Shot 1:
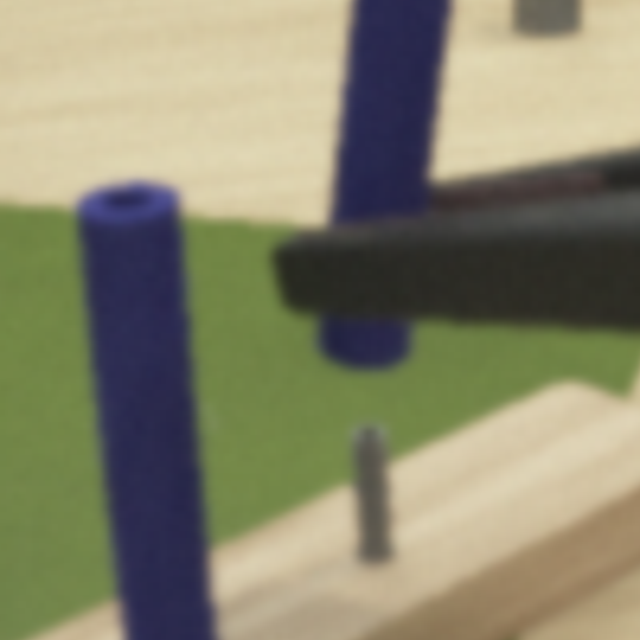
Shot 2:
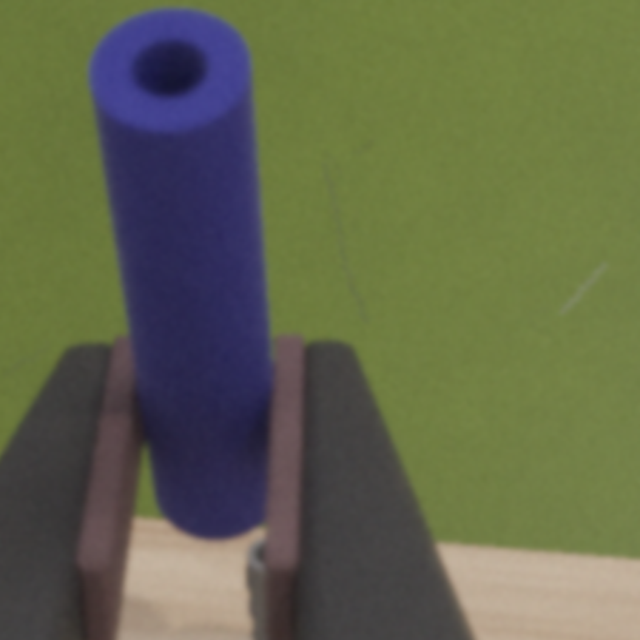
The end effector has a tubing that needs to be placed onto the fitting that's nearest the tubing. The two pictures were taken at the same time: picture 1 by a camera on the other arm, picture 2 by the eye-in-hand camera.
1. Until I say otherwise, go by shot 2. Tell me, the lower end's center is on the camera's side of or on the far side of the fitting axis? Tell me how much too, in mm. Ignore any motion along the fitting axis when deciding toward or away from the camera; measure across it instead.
Camera's side, 2.0 mm
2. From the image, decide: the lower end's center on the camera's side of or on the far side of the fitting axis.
Camera's side
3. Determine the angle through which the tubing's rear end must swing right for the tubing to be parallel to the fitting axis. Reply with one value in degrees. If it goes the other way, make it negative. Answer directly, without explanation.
-1
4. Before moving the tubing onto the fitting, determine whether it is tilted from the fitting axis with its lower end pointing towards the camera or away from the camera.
Away
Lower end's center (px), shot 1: (363, 348)
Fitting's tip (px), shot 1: (369, 432)
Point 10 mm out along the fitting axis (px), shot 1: (365, 349)
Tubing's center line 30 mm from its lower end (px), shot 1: (392, 86)
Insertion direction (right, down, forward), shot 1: [-0.04, 0.87, 0.48]
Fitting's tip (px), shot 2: (267, 553)
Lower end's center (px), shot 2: (217, 487)
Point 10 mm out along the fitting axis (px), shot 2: (258, 477)
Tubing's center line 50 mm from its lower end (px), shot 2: (171, 83)
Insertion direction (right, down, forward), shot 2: [0.10, 0.73, 0.68]
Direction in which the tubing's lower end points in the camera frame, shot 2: [0.07, 0.62, 0.78]
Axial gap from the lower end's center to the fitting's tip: 11.9 mm
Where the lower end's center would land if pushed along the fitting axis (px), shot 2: (229, 577)
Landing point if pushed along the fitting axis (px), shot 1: (368, 449)
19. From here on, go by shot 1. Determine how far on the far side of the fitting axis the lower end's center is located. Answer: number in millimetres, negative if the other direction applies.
-4.0
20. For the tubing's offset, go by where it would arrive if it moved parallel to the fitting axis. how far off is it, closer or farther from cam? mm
closer, 4.0 mm
